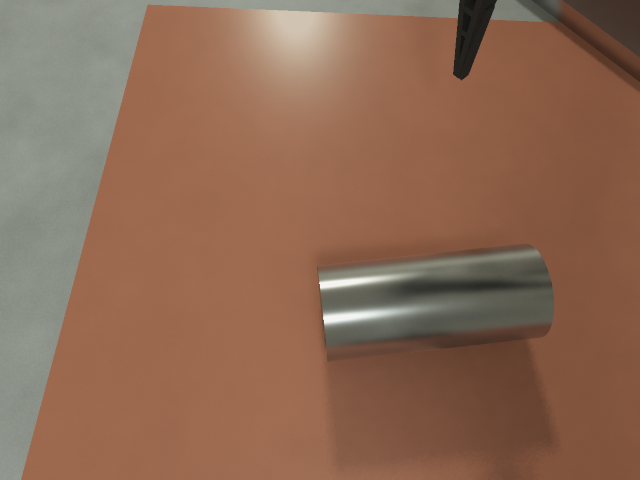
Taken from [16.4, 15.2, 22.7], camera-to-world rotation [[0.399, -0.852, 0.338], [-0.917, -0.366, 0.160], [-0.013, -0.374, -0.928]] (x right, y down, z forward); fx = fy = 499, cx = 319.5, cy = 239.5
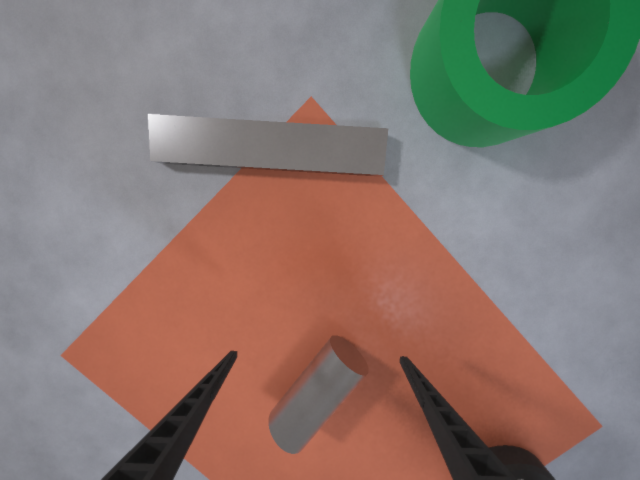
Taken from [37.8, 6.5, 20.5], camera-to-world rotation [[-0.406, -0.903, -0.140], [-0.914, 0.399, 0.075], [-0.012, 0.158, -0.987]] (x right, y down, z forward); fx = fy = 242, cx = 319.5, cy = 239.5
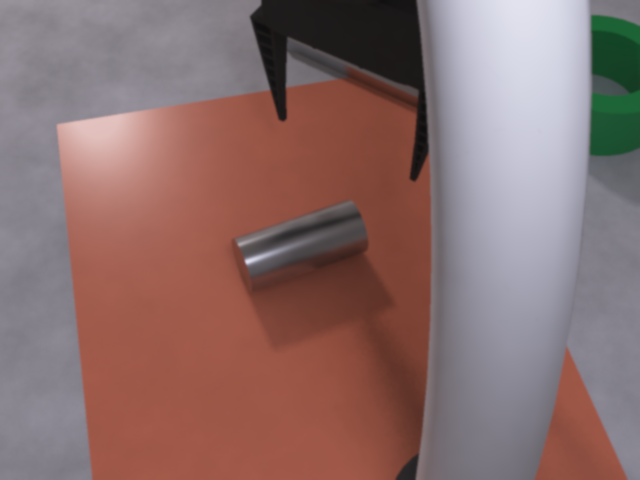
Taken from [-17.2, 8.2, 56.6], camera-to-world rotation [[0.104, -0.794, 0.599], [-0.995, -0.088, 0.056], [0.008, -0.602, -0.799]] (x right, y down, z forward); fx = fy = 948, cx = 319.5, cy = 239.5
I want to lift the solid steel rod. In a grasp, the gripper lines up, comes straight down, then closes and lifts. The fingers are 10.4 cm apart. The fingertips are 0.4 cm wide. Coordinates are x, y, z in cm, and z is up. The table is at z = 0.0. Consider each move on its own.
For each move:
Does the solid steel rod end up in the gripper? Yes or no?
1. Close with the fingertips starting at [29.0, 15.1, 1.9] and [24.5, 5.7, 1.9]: No
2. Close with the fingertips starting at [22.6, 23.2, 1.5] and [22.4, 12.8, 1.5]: No
